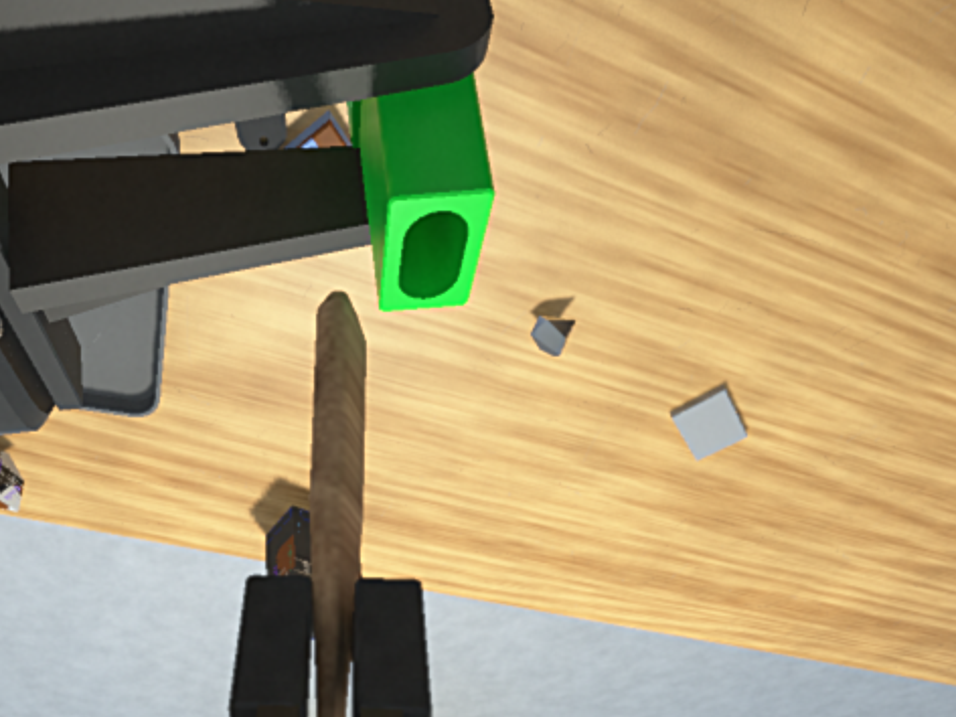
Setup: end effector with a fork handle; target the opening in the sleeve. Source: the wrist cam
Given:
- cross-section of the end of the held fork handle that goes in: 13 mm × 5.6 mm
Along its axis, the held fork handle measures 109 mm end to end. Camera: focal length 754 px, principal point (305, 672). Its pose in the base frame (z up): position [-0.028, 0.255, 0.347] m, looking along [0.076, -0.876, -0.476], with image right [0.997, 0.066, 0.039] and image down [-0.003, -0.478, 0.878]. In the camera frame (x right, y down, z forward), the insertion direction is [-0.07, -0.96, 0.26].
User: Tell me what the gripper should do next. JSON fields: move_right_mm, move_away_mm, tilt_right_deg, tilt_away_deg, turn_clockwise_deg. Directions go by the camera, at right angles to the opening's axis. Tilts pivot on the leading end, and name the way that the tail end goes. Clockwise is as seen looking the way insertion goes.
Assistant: {"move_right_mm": 14.8, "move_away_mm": -3.4, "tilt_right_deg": 6, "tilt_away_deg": 1, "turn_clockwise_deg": 20}

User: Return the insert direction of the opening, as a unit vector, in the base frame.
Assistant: [-0.05, 0.23, -0.97]

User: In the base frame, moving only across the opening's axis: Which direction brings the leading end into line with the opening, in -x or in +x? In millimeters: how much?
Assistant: +x, 13.4 mm

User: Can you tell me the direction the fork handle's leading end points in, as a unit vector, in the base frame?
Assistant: [0.06, 0.24, -0.97]

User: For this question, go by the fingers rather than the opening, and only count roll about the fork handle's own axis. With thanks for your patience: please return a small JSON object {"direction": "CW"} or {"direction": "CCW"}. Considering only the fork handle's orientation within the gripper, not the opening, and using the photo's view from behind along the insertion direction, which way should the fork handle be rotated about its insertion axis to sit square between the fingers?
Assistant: {"direction": "CW"}

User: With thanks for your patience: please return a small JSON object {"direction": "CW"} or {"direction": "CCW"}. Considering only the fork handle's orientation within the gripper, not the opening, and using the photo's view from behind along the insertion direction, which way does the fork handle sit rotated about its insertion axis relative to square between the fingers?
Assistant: {"direction": "CCW"}

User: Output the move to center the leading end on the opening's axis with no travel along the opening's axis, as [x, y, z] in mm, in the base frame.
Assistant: [13.4, 7.1, 1.0]

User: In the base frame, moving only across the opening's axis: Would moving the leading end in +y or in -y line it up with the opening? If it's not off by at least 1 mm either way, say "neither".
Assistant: +y

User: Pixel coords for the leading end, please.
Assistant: (342, 307)

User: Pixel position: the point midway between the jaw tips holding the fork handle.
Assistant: (333, 606)

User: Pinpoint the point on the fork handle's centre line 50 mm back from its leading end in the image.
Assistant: (334, 598)

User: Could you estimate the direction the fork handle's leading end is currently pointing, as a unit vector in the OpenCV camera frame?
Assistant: [0.04, -0.97, 0.26]

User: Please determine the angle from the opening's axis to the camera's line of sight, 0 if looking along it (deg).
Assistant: 47.7°

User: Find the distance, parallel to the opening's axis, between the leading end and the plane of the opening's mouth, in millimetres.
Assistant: 2.8 mm

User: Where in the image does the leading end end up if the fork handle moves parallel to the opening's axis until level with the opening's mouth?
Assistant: (341, 293)

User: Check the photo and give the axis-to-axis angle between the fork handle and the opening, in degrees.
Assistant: 6.3°
